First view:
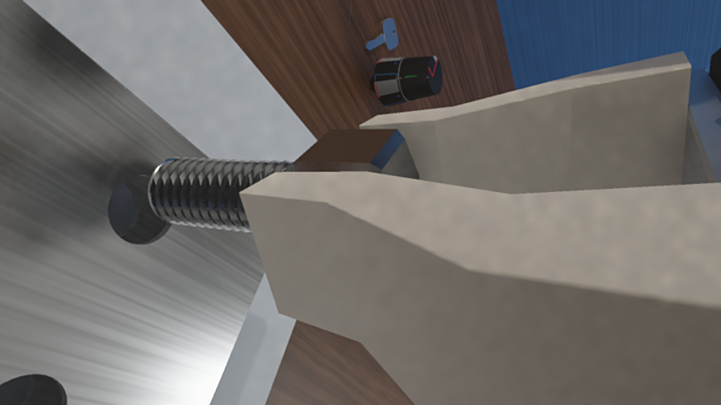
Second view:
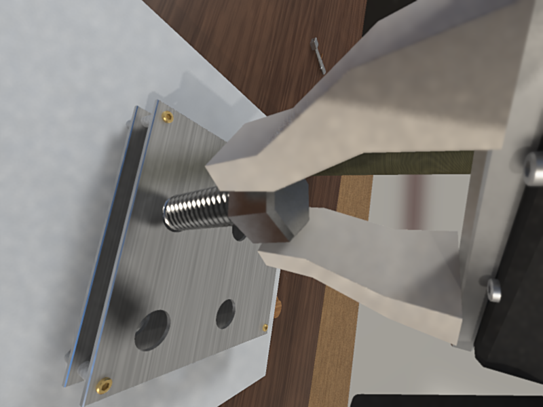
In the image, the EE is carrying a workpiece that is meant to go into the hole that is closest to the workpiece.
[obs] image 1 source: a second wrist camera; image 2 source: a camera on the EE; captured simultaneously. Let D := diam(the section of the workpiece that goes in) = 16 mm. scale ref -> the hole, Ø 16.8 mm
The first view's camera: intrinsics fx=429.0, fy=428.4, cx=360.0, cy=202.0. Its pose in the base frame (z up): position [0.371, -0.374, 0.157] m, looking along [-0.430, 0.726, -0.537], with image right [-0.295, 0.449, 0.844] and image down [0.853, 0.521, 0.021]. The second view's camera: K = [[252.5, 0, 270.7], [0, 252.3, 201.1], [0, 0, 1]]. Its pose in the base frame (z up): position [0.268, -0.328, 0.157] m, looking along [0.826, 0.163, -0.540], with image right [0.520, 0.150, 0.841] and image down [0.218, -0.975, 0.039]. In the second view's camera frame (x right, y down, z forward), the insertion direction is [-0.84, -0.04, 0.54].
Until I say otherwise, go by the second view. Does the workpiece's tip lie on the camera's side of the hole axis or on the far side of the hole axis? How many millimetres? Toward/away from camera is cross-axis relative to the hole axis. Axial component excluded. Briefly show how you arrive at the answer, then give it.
The second view: leading end at (178, 212), hole at (178, 214)
The first view: leading end at (174, 190), hole at (143, 210)
Let g be the gap along the axis, d the offset away from the second view's camera, and s the offset downward in the second view
s ≈ -0.8 mm
In the second view it looks -0.2 mm out along the axis: 0.61 g + 0.79 d = -0.2
In the first view it looks 6.2 mm out along the axis: 0.51 g - 0.32 d - 0.8 s = 6.2
Solving: g = 7.2 mm, d = -5.8 mm
Answer: Camera's side, 5.8 mm
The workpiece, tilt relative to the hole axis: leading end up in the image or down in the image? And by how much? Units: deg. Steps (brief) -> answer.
Leading end at (178, 212)
50 mm back along its center line: (275, 198)
If it were straight, that would be at (276, 222)
The difference has a component of 24.0 px up in the image
At about 3.06 px/mm, that's 24.0 / 3.06 = 7.8 mm
Its rear end leans asin(7.8 / 50) = 9° that way, so its leading end points down in the image
Answer: Down, 9 degrees
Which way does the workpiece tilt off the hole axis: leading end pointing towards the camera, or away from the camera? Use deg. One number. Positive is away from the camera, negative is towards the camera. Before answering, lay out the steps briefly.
Leading end at (178, 212)
50 mm back along its center line: (275, 198)
If it were straight, that would be at (276, 222)
The difference has a component of 2.2 px towards the camera
At about 1.61 px/mm, that's 2.2 / 1.61 = 1.4 mm
Its rear end leans asin(1.4 / 50) = 2° that way, so its leading end points away from the camera
Answer: +2
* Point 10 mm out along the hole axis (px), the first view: (168, 211)
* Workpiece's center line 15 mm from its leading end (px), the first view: (223, 194)
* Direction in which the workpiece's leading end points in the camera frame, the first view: [-0.91, -0.07, 0.40]
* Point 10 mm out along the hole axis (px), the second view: (192, 215)
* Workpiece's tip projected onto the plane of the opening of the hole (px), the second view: (167, 211)
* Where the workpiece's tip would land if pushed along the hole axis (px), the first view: (156, 190)
